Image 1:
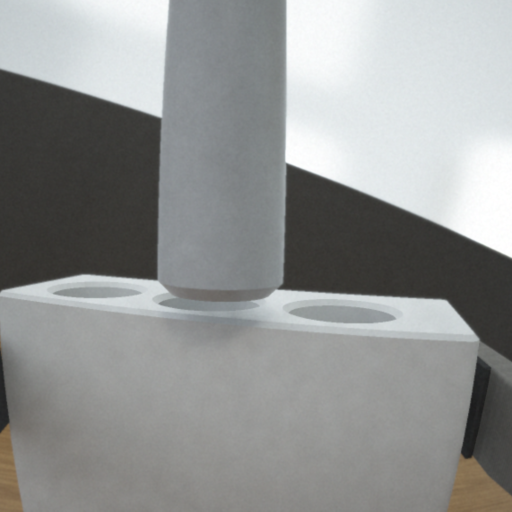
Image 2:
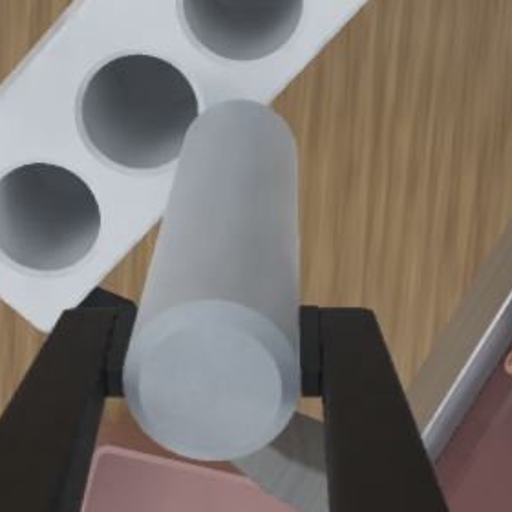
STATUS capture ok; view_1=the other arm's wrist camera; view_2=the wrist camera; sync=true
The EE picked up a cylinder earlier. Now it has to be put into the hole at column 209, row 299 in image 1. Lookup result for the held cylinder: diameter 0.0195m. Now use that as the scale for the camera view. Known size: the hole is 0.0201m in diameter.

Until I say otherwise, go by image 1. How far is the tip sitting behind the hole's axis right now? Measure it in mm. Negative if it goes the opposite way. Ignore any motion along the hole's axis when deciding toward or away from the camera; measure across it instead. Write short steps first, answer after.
Image 1: tip at [219, 293], hole at [209, 299]
Image 2: tip at [240, 153], hole at [139, 114]
Let g be the gap along the axis, d the offset away from image 1's camera, and s the offset to the right in image 1
s ≈ 1.9 mm
In image 1 it looks 1.0 mm out along the axis: 0.98 g + 0.18 d = 1.0
In image 2 it looks 18.0 mm across the axis (right is positive): -1.0 d + 0.06 s = 18.0
Solving: g = 4.3 mm, d = -17.9 mm
Final answer: -17.9

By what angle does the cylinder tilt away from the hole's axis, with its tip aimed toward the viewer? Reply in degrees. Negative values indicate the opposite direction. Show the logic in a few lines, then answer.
Tip at [219, 293]
30 mm back along its center line: [224, 102]
If it were straight, that would be at [225, 102]
The difference has a component of 0.5 px away from the viewer
At about 1.48 px/mm, that's 0.5 / 1.48 = 0.3 mm
Its rear end leans asin(0.3 / 30) = 1° that way, so its tip points toward the viewer
Final answer: 1
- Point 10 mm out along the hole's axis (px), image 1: [210, 248]
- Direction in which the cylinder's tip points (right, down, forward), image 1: [-0.02, 1.00, 0.07]
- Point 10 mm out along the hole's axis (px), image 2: [134, 129]
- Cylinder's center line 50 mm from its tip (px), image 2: [227, 252]
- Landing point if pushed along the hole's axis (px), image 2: [240, 146]
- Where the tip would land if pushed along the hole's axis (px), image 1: [219, 320]
